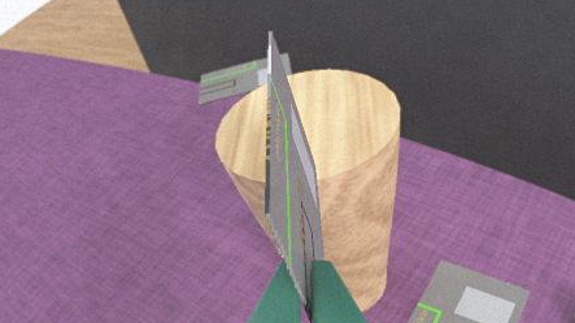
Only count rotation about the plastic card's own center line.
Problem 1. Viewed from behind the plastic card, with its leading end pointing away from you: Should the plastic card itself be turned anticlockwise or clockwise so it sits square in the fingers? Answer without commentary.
Clockwise
